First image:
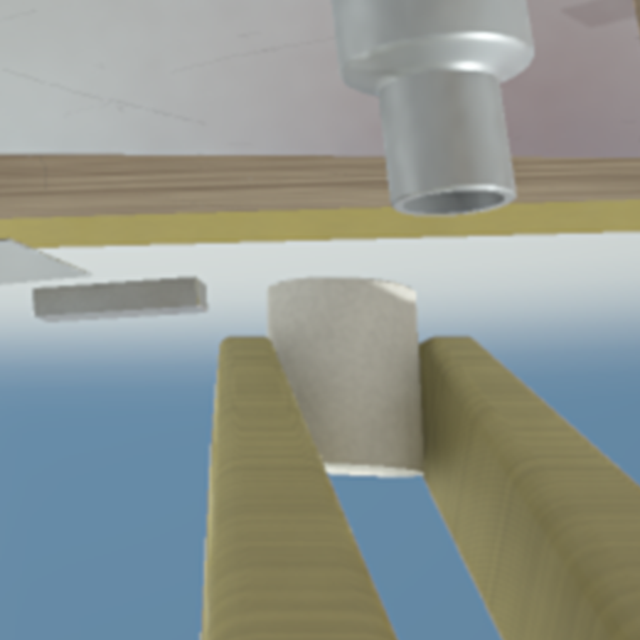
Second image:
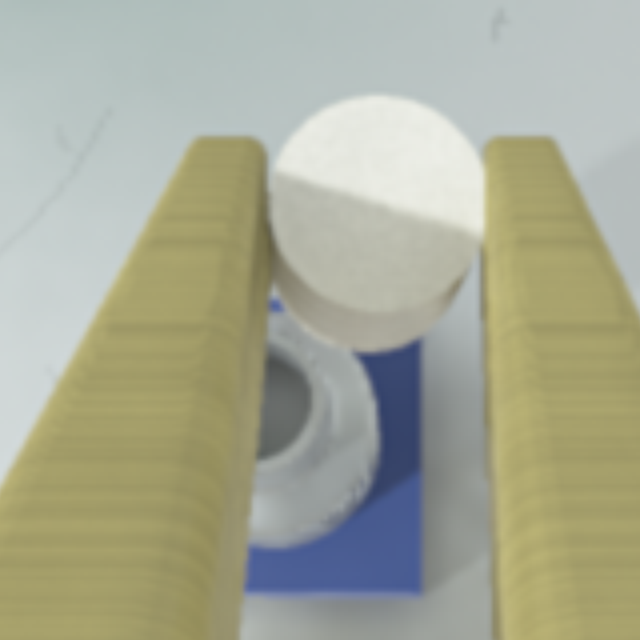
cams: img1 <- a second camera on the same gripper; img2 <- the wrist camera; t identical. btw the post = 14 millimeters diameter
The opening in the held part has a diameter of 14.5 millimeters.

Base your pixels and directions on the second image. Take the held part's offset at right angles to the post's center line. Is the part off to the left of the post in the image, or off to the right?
It's off to the right.
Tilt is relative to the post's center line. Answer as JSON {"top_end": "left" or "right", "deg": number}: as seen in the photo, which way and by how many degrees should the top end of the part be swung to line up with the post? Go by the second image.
{"top_end": "left", "deg": 4}
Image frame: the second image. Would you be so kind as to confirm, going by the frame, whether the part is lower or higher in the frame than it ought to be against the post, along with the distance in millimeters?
Higher, 12.1 mm
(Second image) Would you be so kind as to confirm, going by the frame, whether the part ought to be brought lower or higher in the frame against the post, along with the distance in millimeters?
Lower, 12.1 mm
